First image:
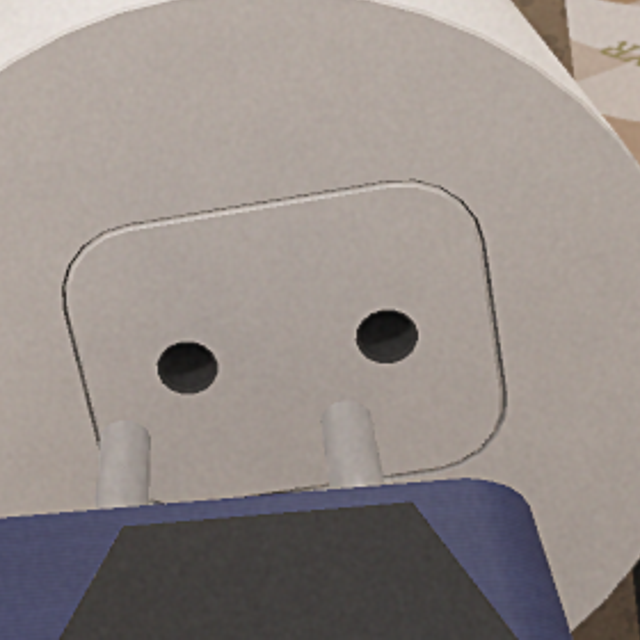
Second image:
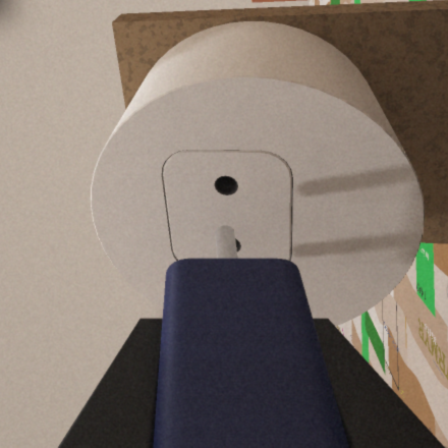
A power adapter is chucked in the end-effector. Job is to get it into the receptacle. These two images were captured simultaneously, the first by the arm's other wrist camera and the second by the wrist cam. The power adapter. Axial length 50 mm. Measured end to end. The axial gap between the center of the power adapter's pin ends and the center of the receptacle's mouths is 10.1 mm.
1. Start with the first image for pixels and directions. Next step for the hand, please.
Tilt the power adapter's back end 8° closer to the camera, pivoting on its tip. Roll it 5° counterclockwise, as seen from its back end. Shift the power adapter 5.0 mm right. Then guide it straight in.
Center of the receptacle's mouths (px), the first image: (286,352)
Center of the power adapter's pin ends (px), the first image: (235,425)
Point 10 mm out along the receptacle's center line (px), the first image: (293,422)
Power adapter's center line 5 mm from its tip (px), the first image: (237,472)
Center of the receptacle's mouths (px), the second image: (228,216)
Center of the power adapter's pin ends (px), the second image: (223,262)
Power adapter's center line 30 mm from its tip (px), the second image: (234,399)
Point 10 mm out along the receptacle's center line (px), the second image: (225,246)
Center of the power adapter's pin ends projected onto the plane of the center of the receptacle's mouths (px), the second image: (226,231)
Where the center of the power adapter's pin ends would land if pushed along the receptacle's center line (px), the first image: (233,355)
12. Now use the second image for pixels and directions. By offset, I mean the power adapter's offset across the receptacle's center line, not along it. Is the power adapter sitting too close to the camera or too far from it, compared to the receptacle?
Too far
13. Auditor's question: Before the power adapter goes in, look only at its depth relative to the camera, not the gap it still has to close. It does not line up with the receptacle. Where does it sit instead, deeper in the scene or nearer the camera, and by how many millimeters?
Deeper in the scene, 5.0 mm
